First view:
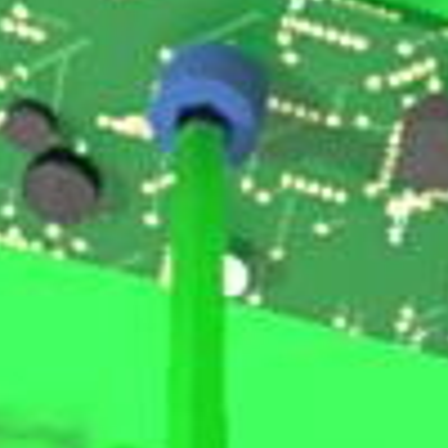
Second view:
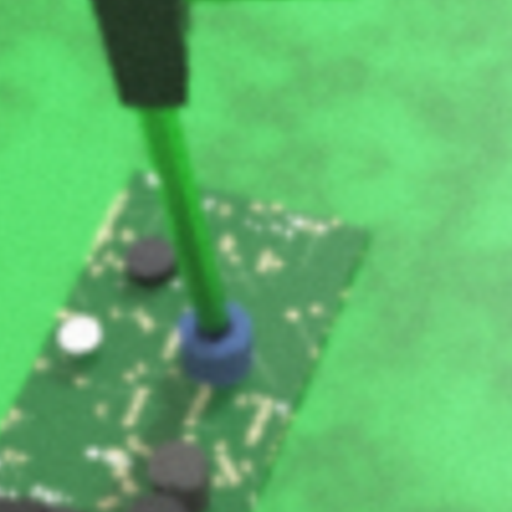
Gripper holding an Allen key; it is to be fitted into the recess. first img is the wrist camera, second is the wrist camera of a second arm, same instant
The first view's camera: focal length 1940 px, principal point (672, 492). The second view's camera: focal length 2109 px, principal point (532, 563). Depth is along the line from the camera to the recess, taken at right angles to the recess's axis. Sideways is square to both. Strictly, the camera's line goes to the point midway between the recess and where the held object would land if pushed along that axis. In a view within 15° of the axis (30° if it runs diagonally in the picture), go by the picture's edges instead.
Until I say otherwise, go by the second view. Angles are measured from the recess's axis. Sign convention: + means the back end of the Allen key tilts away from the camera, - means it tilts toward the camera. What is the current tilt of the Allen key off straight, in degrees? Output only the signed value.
-8

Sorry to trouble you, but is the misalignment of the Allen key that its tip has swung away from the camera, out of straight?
Yes

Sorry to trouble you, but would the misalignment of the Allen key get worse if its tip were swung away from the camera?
Yes

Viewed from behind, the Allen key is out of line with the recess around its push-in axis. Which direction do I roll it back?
Clockwise

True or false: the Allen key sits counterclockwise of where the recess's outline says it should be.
True.

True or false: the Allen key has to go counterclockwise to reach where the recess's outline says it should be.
False.

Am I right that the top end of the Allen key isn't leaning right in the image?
Yes
